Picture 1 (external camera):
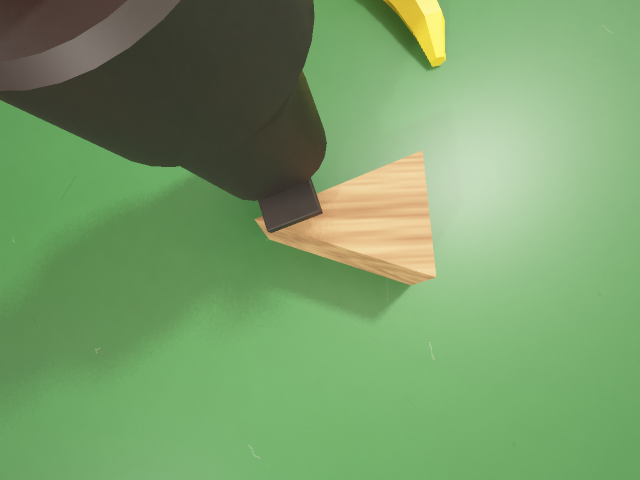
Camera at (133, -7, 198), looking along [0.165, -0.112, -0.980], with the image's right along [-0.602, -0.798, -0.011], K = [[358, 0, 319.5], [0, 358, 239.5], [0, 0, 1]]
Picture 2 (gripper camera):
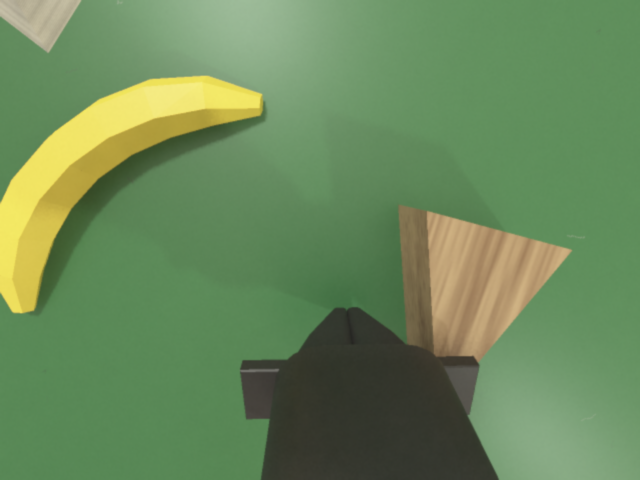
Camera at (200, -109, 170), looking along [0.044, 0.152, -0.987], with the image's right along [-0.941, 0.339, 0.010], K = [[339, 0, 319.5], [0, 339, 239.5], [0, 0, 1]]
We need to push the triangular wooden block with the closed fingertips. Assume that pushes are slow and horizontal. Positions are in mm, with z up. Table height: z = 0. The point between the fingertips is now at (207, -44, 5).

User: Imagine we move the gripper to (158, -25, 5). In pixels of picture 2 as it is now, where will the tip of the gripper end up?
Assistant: (447, 314)

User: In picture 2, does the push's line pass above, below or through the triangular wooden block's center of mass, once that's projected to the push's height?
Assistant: Below it

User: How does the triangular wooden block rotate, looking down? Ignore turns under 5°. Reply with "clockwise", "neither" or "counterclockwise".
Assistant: counterclockwise
